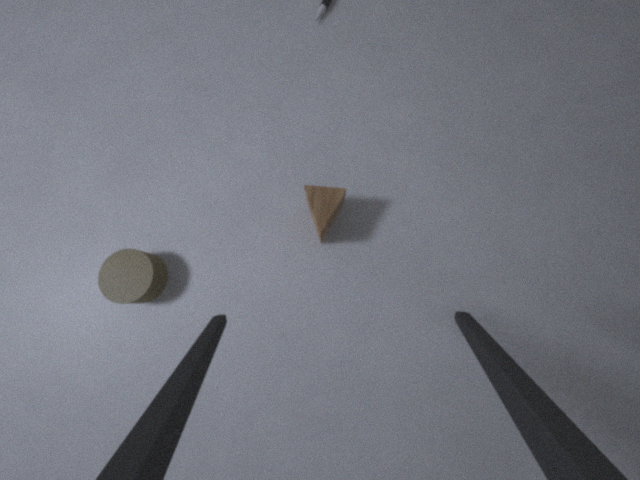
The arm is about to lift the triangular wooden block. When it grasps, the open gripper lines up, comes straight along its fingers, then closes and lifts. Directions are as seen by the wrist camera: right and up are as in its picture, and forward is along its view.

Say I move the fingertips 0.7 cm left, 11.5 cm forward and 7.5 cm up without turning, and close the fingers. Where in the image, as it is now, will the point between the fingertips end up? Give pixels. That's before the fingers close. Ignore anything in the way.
[321, 181]

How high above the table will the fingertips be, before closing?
3.2 cm

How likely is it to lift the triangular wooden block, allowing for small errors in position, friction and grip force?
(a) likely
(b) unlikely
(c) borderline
c
